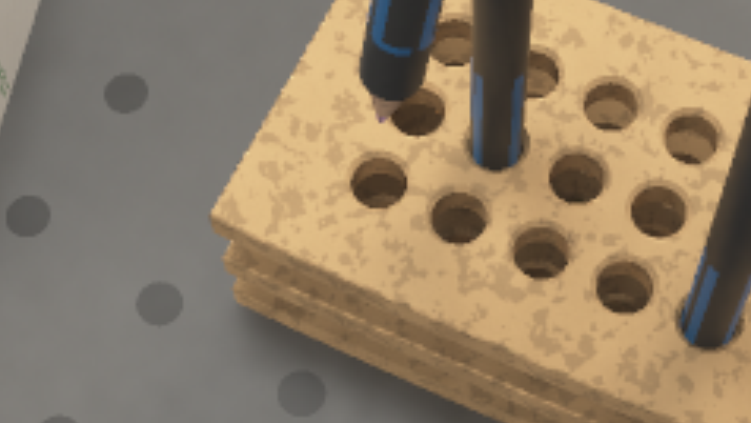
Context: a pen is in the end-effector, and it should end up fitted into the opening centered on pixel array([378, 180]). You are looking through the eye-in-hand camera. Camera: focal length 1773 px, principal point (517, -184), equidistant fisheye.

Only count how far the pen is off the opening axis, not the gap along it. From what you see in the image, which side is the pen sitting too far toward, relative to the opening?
The right
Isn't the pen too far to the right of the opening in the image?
Yes
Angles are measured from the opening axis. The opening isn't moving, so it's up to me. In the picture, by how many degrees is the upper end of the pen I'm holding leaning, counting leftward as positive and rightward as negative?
-7.5°
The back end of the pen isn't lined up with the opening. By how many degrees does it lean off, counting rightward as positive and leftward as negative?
+7.5°
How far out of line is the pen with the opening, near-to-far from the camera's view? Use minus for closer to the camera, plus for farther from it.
-10 mm
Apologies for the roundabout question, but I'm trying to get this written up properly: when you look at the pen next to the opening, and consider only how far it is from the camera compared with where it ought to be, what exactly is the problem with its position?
It's too close to the camera
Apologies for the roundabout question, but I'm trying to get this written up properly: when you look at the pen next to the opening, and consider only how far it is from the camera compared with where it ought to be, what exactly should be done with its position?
Move it farther from the camera
